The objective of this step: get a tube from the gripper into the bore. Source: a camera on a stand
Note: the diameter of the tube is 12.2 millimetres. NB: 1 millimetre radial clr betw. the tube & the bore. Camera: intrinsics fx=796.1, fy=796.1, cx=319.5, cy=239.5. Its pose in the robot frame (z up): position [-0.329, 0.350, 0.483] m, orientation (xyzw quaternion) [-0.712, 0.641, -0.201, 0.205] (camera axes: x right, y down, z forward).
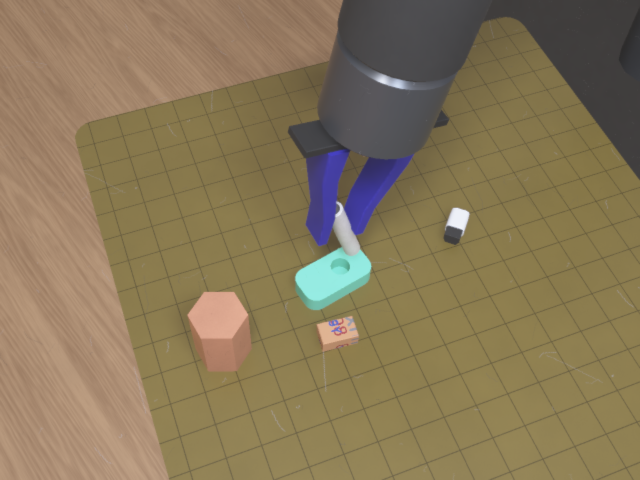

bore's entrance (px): [340, 266]
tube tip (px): [351, 248]
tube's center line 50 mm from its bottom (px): [337, 217]
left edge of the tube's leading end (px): [343, 248]
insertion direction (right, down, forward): [-0.02, 0.55, 0.84]
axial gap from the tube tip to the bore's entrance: 9 mm
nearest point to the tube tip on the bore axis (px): [340, 260]
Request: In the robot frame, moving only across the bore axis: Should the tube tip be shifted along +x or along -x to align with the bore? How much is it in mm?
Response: -x, 11 mm
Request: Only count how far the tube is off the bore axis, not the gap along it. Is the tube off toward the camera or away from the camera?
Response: away from the camera
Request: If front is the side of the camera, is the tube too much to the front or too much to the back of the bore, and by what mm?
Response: Too much to the back, 11 mm.
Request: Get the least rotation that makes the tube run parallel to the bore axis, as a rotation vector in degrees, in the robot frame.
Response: [14, 9, 0]
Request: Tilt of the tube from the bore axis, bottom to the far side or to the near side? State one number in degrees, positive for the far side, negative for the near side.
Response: 9
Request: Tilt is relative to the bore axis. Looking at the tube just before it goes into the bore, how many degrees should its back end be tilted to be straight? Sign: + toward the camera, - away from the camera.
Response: -9°
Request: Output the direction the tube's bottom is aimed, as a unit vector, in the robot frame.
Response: [0.15, -0.24, -0.96]
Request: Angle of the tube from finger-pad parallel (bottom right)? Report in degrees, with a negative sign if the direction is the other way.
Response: 28
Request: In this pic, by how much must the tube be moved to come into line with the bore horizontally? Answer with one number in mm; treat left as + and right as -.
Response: +7 mm
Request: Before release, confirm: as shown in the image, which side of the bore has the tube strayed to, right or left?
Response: Right
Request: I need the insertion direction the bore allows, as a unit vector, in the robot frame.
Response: [0.00, 0.00, -1.00]
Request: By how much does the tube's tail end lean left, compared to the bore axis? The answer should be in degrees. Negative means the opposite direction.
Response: 14
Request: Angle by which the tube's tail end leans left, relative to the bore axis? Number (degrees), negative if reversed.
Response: 14
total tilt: 16°
